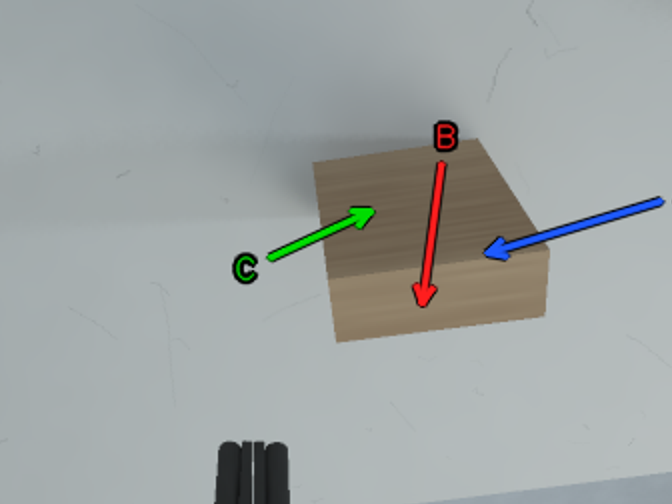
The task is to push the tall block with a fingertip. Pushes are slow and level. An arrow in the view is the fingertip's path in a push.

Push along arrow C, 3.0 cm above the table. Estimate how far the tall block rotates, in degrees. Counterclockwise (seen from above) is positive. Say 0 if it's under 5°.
-17

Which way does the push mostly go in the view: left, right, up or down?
right
